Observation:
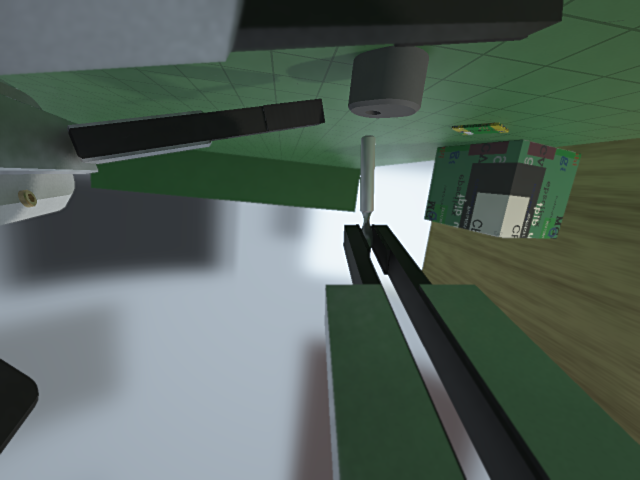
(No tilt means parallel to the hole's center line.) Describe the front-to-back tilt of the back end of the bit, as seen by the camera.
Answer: Leaning toward the camera
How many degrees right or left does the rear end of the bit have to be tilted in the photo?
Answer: 7.0° left.
